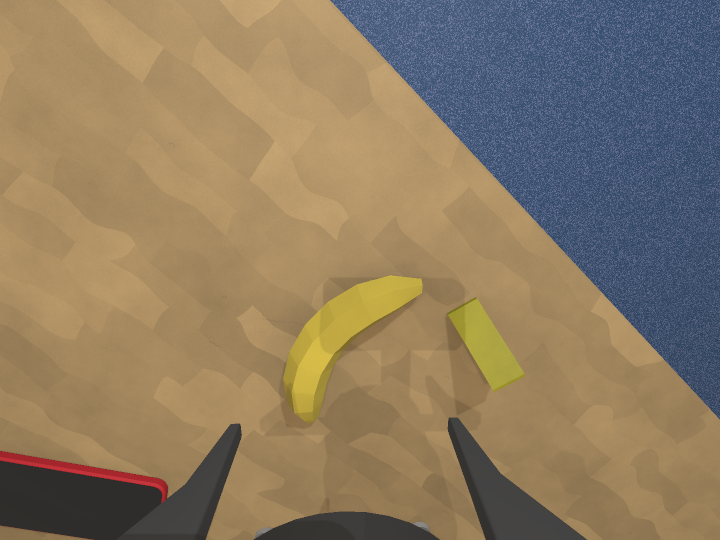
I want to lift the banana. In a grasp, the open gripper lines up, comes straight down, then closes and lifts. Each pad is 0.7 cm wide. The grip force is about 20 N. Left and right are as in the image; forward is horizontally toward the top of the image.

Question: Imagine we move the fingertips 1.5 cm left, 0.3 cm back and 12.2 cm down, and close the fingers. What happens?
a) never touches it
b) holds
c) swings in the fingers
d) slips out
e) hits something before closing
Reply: e

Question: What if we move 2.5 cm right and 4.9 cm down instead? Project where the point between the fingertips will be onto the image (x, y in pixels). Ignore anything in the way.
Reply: [394, 358]

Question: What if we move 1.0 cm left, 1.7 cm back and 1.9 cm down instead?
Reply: [323, 428]

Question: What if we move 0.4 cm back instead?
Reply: [345, 434]

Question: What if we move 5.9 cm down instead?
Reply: [345, 349]

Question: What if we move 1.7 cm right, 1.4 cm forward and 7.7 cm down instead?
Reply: [374, 310]

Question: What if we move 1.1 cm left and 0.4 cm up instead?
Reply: [316, 435]

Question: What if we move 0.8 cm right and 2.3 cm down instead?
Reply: [363, 390]

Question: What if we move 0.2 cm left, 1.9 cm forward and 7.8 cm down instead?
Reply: [340, 302]
